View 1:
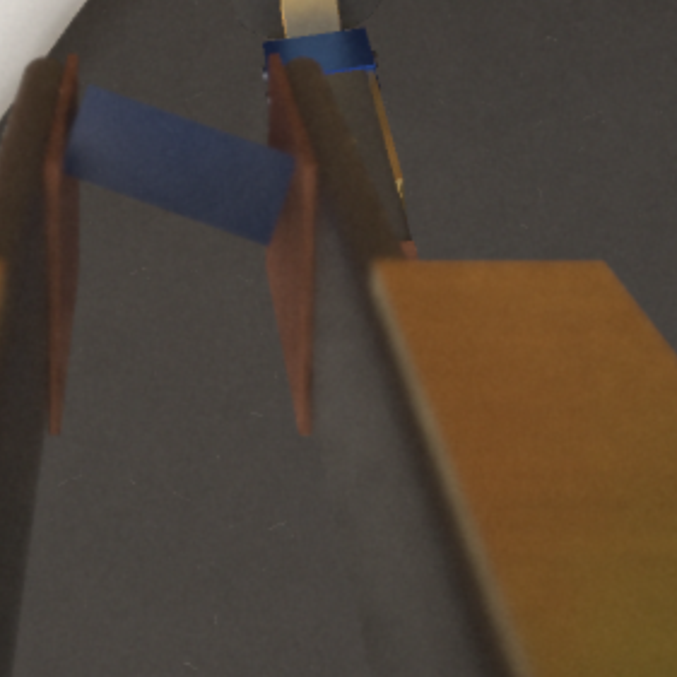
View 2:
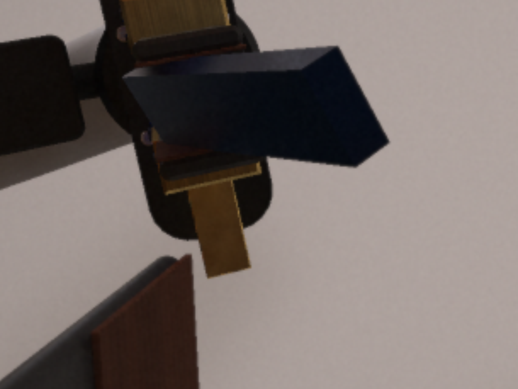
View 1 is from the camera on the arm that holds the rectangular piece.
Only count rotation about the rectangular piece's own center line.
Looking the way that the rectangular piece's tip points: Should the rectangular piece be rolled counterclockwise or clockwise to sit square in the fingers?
Counterclockwise
